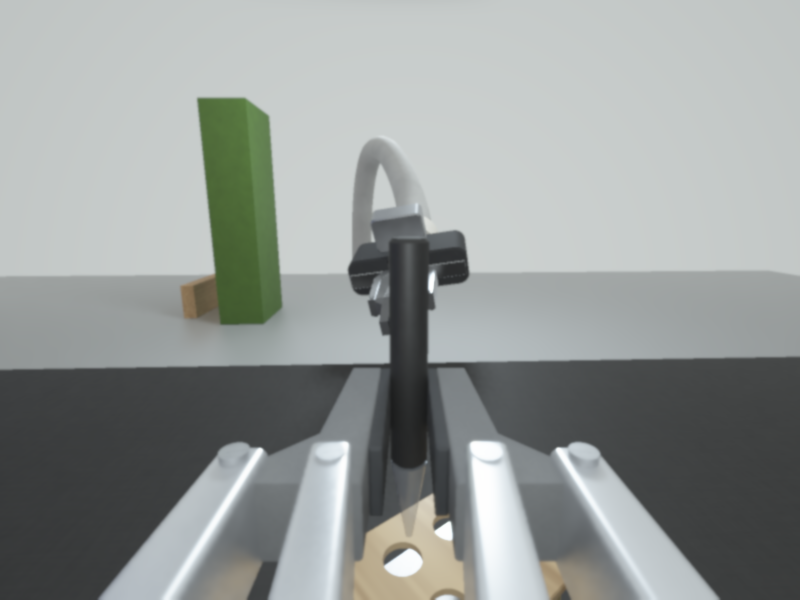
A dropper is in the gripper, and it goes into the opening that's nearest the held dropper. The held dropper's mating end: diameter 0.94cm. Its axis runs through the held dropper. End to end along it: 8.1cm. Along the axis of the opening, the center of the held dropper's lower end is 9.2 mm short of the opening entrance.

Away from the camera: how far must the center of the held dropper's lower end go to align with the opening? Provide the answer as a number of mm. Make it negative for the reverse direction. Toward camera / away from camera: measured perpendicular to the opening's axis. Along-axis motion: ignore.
2
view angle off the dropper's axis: 47.2°
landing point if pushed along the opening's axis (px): (408, 562)
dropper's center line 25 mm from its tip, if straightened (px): (408, 452)
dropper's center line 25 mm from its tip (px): (408, 452)
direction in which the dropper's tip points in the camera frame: [0.00, 0.98, 0.20]
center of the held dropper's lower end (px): (408, 534)
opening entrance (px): (402, 558)
